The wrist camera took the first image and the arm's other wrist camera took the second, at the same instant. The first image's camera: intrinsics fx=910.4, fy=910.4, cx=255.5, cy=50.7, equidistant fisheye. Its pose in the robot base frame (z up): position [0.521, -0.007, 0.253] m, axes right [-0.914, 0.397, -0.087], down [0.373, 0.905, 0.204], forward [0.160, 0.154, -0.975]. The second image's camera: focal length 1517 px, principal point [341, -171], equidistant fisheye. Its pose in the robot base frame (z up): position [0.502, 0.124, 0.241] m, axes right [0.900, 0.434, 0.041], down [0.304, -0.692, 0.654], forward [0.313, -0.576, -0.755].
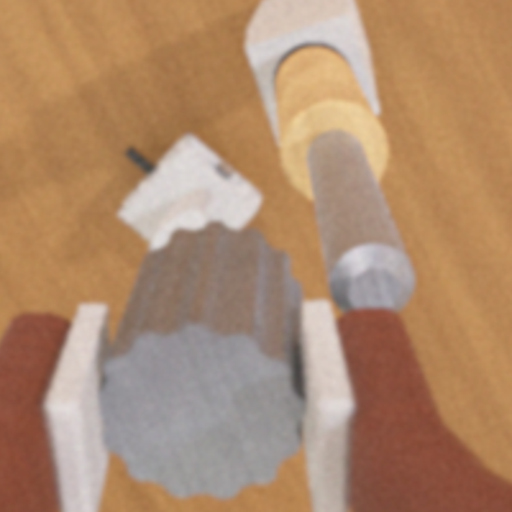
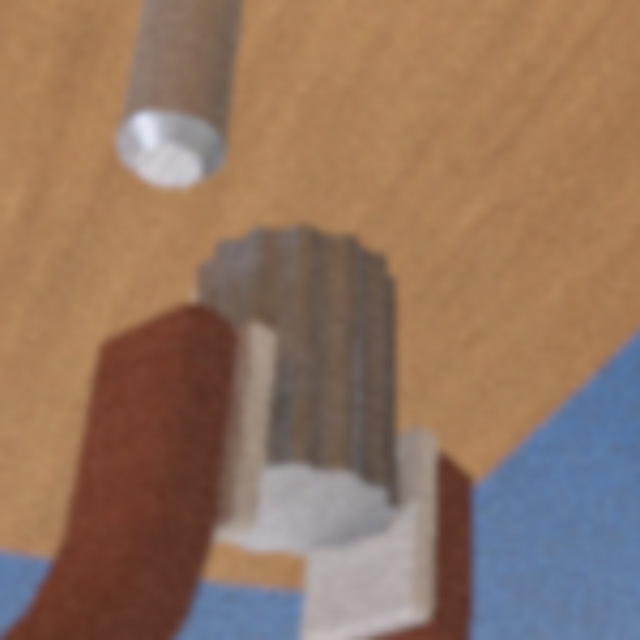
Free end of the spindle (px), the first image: [374, 291]
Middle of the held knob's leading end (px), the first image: [218, 298]
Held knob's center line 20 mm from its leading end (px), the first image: [200, 409]
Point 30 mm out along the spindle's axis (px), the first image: [423, 466]
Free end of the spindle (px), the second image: [168, 166]
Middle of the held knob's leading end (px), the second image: [296, 281]
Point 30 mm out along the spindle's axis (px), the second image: [119, 509]
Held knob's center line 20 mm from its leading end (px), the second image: [288, 497]
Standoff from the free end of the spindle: 2 mm
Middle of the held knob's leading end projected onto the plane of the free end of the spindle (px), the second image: [297, 260]
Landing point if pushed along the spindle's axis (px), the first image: [218, 288]
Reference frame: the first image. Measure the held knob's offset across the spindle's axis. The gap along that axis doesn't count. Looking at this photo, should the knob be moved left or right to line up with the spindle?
It should be moved right.
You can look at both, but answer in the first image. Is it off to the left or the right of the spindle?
left
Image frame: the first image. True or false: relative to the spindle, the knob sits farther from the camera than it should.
False
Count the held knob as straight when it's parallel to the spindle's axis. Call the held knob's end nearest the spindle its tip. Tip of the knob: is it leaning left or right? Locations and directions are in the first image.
Right.
